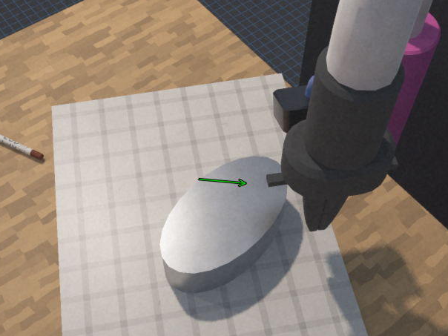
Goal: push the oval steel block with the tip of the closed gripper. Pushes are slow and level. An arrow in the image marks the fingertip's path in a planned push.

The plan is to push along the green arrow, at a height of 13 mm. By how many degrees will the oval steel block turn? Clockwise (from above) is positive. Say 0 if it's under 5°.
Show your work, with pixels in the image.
The push goes from (199, 179) to (245, 183).
In the image, it goes mostly right.
The center of mass is at (225, 222). Projected to the push's height, it's at (225, 227).
The push's line passes above the center of mass.
Pushing right, above the center of mass, turns it clockwise.
Answer: 13
